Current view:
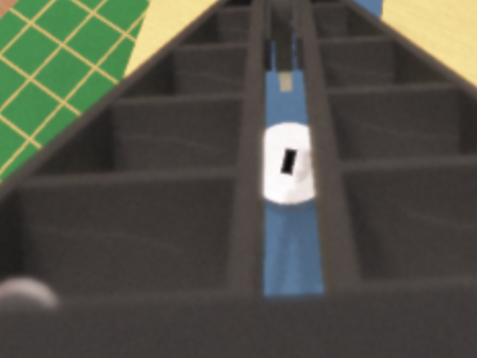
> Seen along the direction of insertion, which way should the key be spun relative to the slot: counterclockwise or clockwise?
It should be spun clockwise.

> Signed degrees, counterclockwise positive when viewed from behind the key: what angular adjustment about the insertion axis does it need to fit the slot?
-14

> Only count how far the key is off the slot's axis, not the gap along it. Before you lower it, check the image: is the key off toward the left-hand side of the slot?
No

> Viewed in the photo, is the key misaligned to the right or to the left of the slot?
Right
